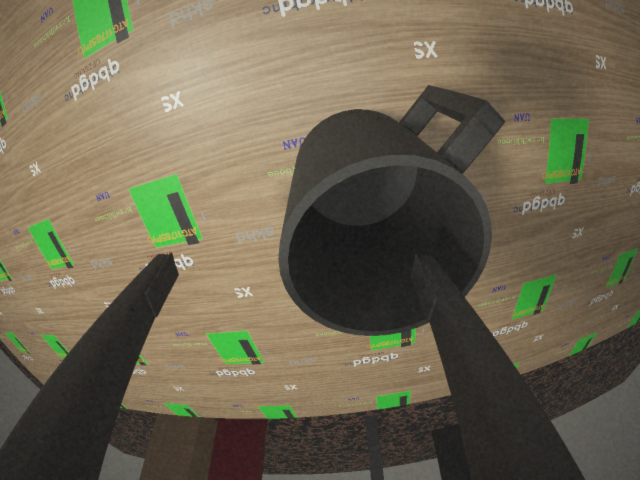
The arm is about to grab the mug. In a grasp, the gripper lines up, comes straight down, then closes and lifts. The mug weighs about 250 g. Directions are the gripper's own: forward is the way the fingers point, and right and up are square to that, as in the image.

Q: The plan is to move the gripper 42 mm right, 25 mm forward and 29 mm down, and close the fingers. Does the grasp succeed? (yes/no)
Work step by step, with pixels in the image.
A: Open fingertips: [282, 280] and [461, 278]
Their height above the table: 66 mm
Way in: clear.
The fingers overlap it by 32 mm from their tips.
They meet a corner or a slope.
That's too steep for friction to hold.
Answer: no

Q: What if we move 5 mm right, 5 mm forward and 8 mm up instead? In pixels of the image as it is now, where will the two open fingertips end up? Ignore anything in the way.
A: [186, 242] and [424, 243]

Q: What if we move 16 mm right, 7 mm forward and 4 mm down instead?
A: [215, 263] and [440, 263]
